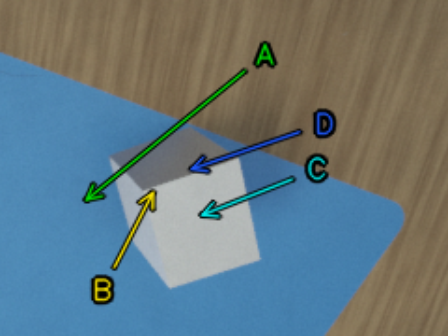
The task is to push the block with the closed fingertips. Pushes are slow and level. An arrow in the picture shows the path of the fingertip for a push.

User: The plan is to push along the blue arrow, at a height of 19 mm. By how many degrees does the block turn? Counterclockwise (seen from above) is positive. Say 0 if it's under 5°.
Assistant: 32
